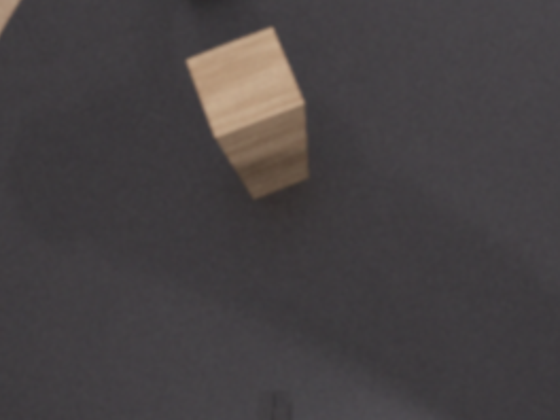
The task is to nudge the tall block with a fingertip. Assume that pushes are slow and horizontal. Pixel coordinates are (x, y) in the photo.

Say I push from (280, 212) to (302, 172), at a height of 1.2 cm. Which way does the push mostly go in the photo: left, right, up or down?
up

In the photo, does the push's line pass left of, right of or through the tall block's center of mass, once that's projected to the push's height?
Right of it

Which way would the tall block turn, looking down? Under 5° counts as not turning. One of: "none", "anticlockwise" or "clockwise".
anticlockwise
